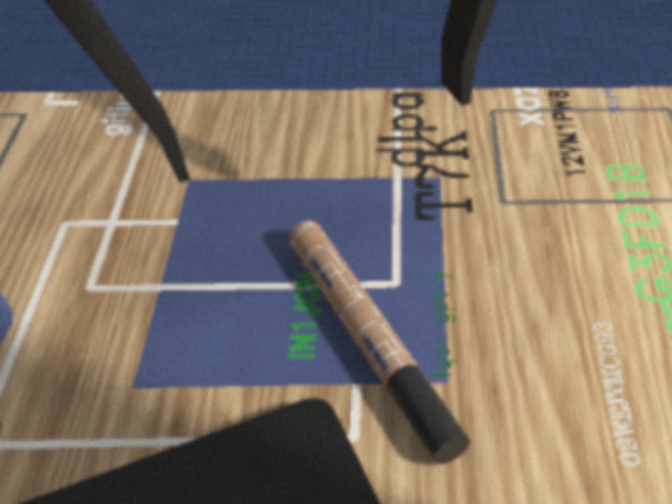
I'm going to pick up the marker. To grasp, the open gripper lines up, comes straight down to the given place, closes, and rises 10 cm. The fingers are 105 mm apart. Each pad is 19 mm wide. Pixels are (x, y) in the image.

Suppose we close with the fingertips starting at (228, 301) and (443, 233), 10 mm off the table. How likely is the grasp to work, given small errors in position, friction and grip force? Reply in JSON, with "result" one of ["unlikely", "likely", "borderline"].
{"result": "borderline"}
